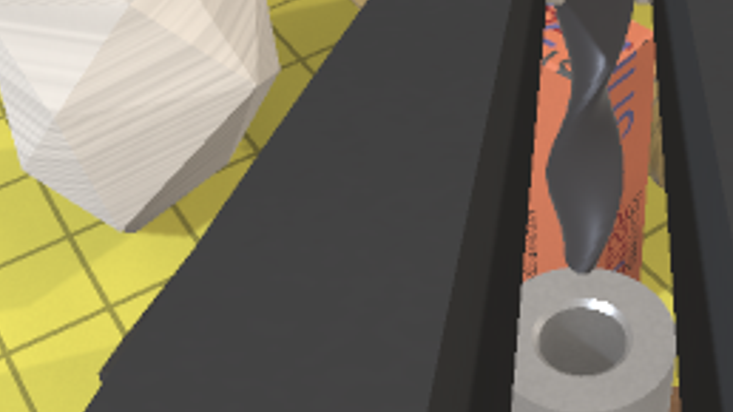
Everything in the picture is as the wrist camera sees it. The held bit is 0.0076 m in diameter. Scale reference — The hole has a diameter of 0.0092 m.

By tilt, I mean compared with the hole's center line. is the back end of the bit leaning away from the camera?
yes

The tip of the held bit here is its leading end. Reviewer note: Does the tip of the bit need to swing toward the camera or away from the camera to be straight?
The tip needs to swing 17° away from the camera.

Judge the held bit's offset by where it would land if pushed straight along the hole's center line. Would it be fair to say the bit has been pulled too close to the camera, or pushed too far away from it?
pushed

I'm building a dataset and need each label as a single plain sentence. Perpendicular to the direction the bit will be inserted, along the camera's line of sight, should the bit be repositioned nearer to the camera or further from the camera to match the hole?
It should be repositioned nearer to the camera.
